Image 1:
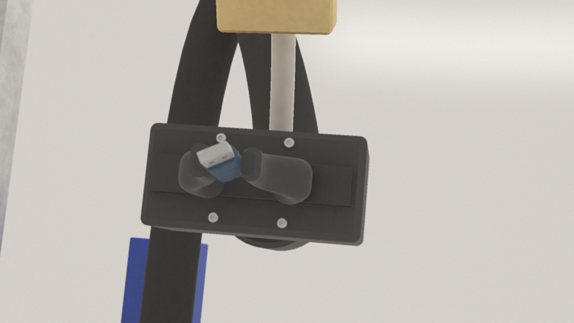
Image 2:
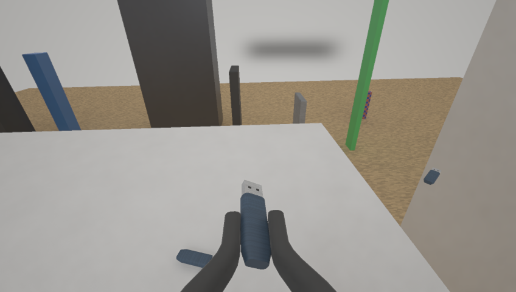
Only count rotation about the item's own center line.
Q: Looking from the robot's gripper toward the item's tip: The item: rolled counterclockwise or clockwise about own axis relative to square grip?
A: Clockwise

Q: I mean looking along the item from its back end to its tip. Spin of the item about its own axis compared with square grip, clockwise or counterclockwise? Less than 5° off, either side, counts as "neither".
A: Clockwise

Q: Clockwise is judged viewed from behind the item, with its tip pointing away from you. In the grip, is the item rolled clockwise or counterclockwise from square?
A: Clockwise

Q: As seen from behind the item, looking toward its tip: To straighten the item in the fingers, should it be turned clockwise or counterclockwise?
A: Counterclockwise
